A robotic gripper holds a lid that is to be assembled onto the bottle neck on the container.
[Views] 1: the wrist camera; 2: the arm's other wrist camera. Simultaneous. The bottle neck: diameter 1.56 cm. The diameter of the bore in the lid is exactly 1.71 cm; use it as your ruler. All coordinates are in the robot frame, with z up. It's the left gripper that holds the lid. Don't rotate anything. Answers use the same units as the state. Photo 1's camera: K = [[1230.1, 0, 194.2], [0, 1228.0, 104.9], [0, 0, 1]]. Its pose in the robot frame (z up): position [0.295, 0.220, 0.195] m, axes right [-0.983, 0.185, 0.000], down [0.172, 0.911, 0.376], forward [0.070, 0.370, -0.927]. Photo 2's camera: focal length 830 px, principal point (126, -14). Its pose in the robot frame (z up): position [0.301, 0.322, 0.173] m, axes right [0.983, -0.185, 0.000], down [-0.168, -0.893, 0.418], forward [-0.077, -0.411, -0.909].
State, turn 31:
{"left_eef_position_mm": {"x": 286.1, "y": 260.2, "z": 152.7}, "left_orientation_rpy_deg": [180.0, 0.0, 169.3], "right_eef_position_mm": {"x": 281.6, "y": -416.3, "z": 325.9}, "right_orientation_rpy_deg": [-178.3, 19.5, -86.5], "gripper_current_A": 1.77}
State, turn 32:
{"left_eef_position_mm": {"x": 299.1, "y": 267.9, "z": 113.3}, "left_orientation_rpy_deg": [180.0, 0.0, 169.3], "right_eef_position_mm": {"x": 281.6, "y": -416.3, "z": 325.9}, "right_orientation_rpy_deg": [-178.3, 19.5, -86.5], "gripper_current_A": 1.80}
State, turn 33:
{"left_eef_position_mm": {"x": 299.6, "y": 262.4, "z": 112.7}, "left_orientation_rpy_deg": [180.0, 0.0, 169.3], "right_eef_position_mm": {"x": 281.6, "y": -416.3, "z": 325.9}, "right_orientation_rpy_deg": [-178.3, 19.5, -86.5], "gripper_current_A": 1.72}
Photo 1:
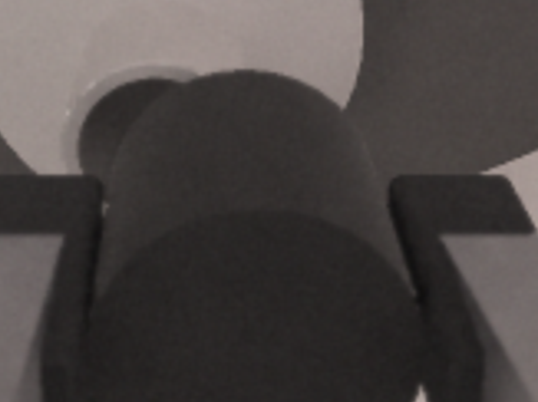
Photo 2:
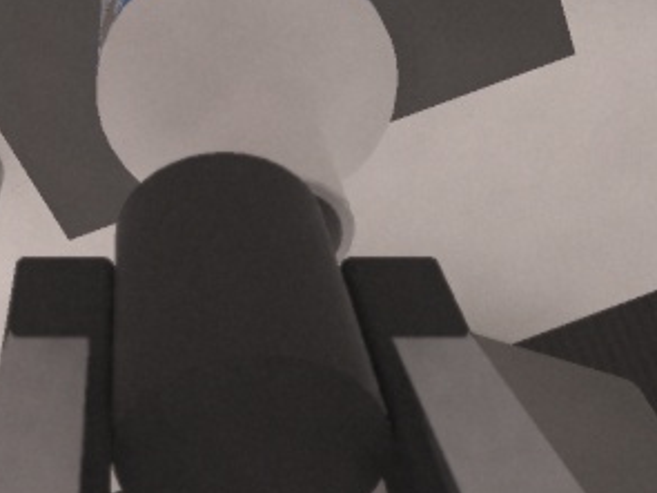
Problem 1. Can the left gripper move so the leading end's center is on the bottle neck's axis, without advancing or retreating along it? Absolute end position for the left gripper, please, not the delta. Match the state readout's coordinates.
{"x": 306.0, "y": 258.7, "z": 112.7}
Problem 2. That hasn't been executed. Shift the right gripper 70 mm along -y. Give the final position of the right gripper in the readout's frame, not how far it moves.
{"x": 281.6, "y": -486.3, "z": 325.9}
